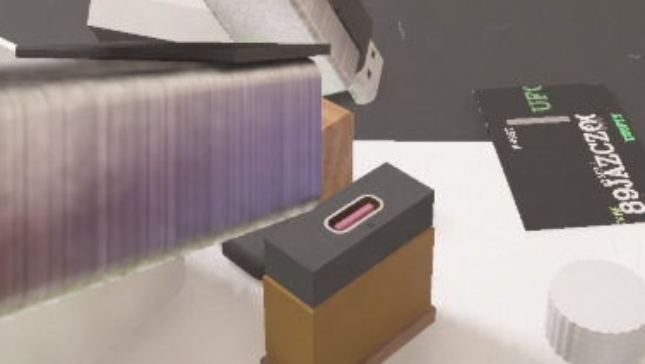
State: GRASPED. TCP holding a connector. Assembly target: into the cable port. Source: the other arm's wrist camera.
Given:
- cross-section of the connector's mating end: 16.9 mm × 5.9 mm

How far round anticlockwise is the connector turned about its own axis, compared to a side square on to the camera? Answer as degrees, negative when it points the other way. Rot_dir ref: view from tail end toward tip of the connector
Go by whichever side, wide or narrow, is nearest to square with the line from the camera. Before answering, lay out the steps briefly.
Across its tip, its midline runs from (359, 83) to (380, 78)
Square to the camera, that would run from (360, 87) to (379, 75)
So it's rolled about 30° clockwise
Answer: -30

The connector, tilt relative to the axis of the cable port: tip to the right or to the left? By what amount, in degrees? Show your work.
Tip at (370, 81)
10 mm back along its center line: (353, 54)
If it were straight, that would be at (370, 48)
The difference has a component of 17.4 px to the left
At about 3.92 px/mm, that's 17.4 / 3.92 = 4.4 mm
Its tail end leans asin(4.4 / 10) = 26° that way, so its tip points to the right
Answer: right, 26°

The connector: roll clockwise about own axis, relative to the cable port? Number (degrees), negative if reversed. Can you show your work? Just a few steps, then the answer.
Across its tip, its midline runs from (359, 83) to (380, 78)
Matched to the cable port, that would run from (362, 78) to (377, 83)
So it's rolled about 33° anticlockwise
Answer: -33

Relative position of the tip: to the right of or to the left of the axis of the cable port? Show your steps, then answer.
Tip at (370, 81), cable port at (354, 213)
Gap along the axis ≈ 40.7 mm
Pushed straight in, it lands at (367, 204)
Its miss has a component of 13.2 px to the right
Scale that way ≈ 3.63 px/mm
Offset = 13.2 / 3.63 = 3.6 mm
Answer: right

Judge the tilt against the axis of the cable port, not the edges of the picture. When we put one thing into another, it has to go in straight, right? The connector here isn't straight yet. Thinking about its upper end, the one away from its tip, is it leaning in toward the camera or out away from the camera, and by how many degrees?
In toward the camera, 8 degrees.

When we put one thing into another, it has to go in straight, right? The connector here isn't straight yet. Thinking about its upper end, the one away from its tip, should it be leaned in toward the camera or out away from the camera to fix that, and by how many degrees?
Out away from the camera, 8 degrees.

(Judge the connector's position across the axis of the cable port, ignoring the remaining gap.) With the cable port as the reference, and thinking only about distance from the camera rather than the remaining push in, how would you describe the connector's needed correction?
Closer to the camera

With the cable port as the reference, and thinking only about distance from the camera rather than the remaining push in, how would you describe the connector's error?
Further from the camera than the target
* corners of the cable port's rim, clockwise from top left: (323, 222), (367, 194), (384, 204), (339, 234)
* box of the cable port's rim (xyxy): [323, 194, 384, 234]
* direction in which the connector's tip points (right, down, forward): [0.43, 0.72, 0.55]
